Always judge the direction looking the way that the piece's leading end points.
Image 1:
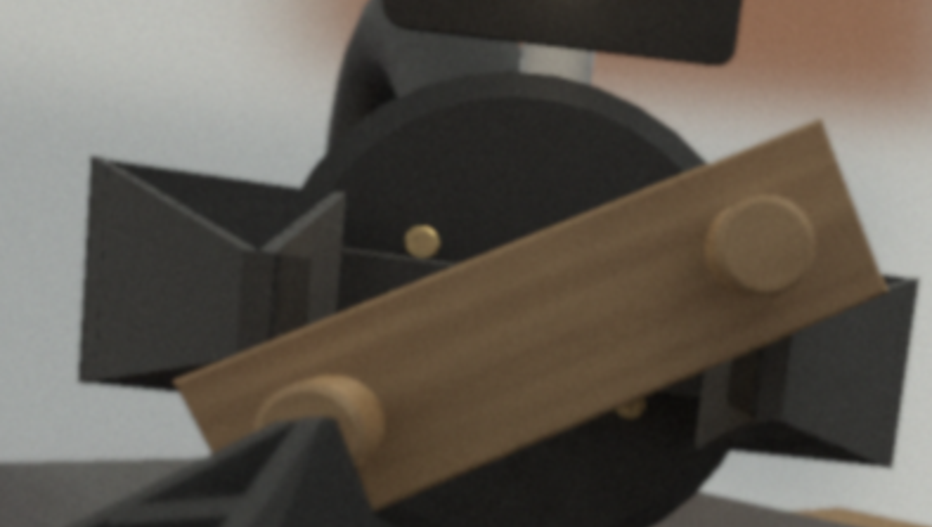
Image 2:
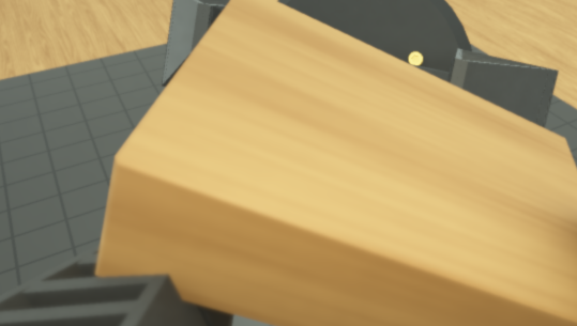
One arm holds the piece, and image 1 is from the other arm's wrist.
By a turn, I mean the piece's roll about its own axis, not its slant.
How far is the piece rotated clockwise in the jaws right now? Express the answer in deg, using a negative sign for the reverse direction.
30
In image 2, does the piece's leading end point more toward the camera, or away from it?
Away
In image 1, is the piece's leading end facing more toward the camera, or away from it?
Toward
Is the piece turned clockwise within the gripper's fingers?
Yes
